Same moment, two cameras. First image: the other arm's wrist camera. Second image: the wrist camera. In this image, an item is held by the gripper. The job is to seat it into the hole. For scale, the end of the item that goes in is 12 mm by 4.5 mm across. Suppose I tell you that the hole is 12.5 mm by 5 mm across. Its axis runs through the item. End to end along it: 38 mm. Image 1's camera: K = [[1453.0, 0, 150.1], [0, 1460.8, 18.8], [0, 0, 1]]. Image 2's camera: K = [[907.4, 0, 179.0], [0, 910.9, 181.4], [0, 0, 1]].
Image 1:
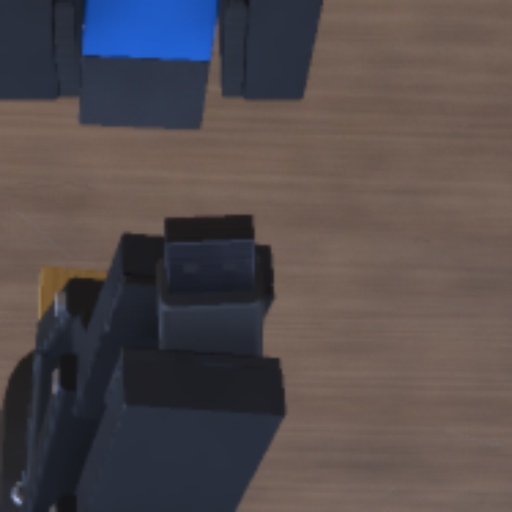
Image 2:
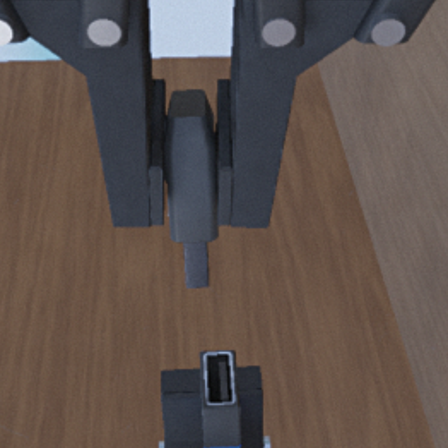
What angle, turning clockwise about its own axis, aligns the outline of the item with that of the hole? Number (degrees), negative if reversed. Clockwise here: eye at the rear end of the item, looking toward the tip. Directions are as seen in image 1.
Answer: -2
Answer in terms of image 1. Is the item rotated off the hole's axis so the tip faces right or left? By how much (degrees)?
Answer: left, 6°
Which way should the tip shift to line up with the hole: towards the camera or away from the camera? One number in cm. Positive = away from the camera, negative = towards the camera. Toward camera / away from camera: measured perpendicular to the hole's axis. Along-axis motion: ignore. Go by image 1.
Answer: 0.19
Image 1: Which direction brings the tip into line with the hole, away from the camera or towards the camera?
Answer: away
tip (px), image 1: (209,228)
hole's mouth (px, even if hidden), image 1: (139,105)
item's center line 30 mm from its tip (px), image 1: (210,347)
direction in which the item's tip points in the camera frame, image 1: [-0.04, -0.69, -0.72]
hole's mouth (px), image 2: (219,378)
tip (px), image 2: (197,269)
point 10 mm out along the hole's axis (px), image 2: (217,345)
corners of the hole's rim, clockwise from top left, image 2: (205,354), (229,353), (233,402), (208,403)
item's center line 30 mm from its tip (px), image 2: (190,140)
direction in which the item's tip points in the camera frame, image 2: [0.06, 0.83, 0.55]
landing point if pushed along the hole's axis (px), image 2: (201,338)
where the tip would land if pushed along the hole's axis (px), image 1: (225,129)
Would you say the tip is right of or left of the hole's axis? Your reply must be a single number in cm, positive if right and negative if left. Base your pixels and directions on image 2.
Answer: -0.32
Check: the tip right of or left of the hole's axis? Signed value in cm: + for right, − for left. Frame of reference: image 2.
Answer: -0.32
